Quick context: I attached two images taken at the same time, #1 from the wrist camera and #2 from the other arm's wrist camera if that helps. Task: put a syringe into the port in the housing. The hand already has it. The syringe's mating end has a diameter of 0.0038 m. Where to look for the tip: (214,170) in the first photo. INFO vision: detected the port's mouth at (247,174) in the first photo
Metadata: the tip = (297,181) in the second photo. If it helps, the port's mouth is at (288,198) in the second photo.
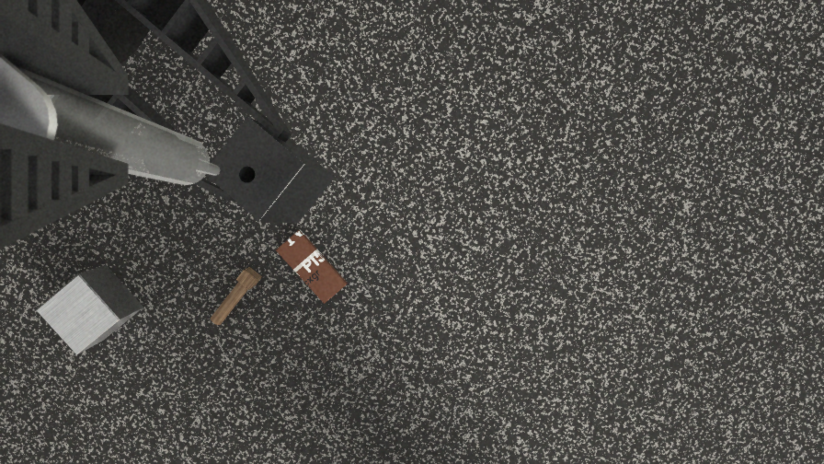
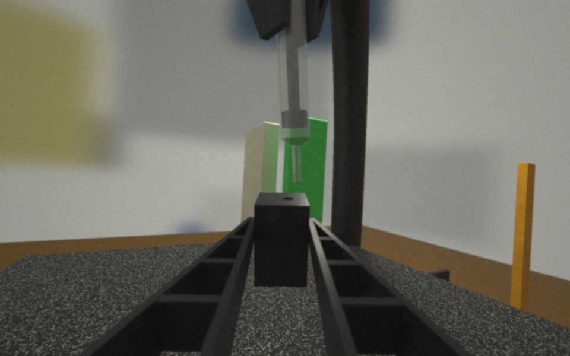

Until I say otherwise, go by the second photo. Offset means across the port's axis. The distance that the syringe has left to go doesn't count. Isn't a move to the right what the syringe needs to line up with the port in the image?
No
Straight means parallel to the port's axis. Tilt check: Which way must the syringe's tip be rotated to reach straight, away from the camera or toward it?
The tip must be rotated 4° away from the camera.
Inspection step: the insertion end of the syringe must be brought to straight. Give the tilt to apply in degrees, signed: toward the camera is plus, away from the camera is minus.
-4°
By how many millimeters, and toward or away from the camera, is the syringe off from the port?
4.6 mm toward the camera.
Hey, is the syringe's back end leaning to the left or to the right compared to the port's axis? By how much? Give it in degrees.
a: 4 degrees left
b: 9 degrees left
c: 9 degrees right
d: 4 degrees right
a
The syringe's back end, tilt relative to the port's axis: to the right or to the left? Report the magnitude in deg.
left, 4 degrees
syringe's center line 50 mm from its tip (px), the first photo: (111,138)
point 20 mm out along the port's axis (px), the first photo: (214,166)
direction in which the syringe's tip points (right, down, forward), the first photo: [0.01, 0.00, 1.00]
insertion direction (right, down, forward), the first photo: [0.11, 0.00, 0.99]
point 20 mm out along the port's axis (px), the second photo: (289,154)
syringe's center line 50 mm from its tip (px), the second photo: (292,60)
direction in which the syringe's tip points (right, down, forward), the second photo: [0.04, 1.00, 0.08]
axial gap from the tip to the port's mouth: 8.6 mm
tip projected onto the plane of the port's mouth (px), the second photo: (296,201)
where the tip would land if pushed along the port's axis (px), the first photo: (228,173)
